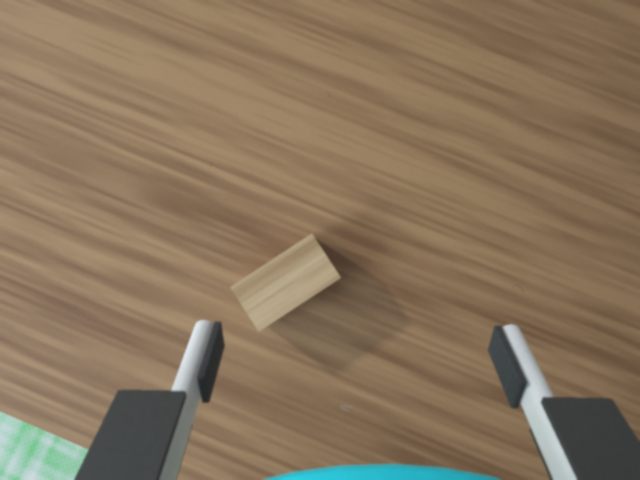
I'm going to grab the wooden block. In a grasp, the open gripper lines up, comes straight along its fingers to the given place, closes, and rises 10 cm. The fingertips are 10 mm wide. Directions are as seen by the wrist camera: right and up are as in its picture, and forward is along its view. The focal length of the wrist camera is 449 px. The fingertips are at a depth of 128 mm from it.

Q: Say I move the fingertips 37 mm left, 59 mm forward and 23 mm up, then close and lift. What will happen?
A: The fingers miss it, and close on air.

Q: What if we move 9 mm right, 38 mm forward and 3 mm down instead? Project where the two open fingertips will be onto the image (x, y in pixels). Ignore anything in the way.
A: [268, 319] and [474, 322]

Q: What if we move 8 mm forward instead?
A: [229, 327] and [480, 331]

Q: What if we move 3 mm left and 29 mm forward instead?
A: [232, 315] and [449, 318]

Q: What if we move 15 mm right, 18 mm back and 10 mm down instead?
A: [269, 390] and [582, 396]

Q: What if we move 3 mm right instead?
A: [234, 331] and [501, 335]

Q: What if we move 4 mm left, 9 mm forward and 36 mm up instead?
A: [215, 208] and [465, 211]

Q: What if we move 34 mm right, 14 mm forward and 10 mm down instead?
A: [341, 356] and [581, 360]
